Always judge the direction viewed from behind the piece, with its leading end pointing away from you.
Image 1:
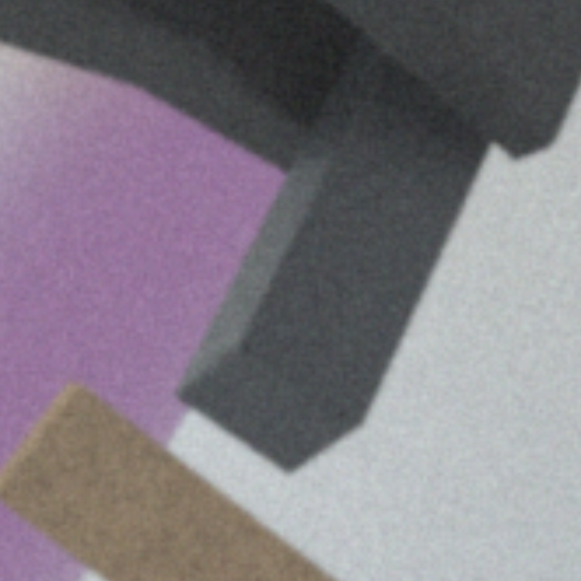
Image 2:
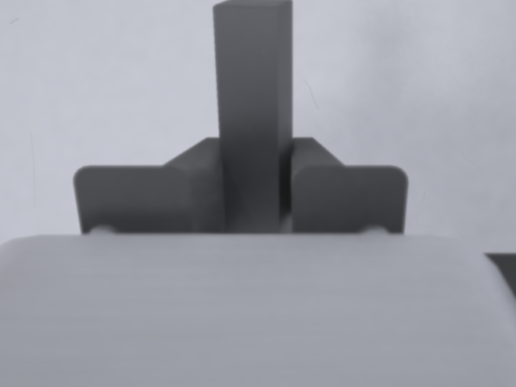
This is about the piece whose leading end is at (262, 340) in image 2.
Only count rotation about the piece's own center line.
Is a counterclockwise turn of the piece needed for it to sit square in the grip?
yes
